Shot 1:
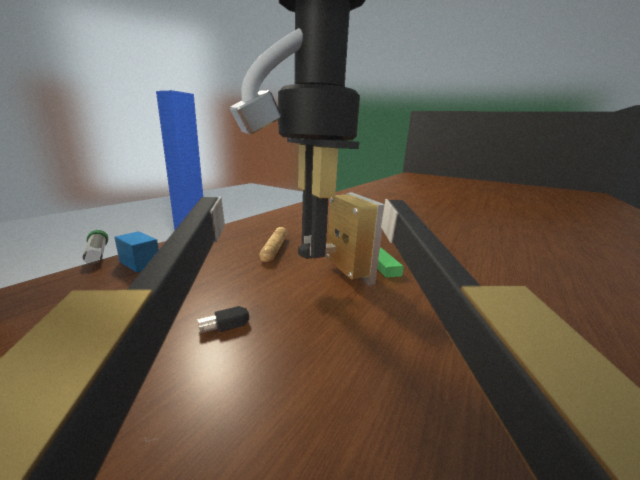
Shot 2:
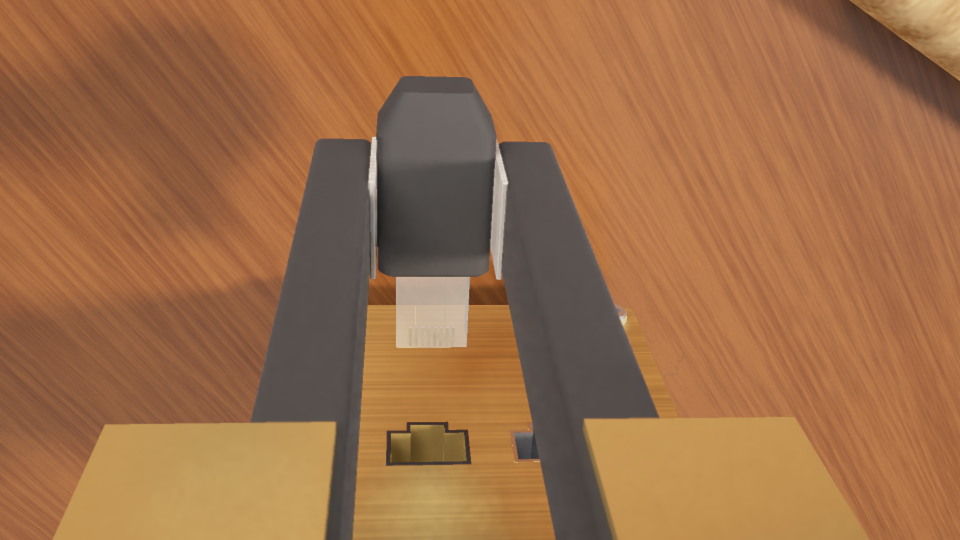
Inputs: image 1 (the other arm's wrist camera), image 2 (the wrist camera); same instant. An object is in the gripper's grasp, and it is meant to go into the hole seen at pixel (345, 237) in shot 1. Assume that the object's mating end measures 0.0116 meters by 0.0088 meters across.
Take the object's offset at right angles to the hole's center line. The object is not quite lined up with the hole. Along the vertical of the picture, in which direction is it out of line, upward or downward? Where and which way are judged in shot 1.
Downward
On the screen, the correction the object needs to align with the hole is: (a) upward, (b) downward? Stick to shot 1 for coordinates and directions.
(a) upward
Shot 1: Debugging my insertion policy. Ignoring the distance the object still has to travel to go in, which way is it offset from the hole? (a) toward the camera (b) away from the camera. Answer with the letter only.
b
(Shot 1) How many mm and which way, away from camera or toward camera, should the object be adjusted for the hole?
4.6 mm toward the camera.
